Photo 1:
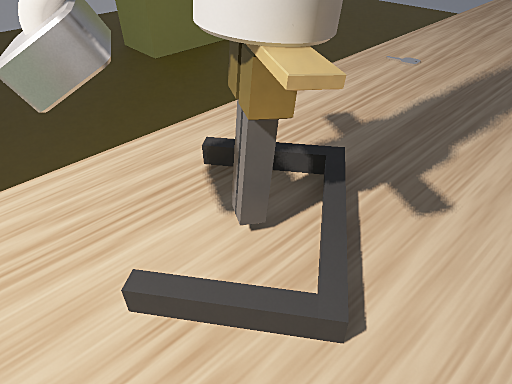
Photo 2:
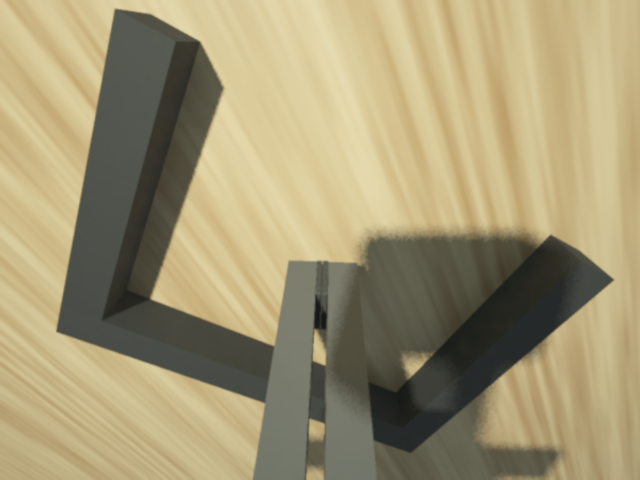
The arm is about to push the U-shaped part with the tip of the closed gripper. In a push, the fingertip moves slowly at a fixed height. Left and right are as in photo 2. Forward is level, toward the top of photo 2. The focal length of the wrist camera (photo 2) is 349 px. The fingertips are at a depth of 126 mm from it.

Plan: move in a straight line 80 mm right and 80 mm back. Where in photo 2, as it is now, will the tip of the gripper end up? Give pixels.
(492, 419)

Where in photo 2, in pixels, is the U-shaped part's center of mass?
(294, 323)

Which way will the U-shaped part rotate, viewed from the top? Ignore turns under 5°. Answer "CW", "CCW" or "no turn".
CW
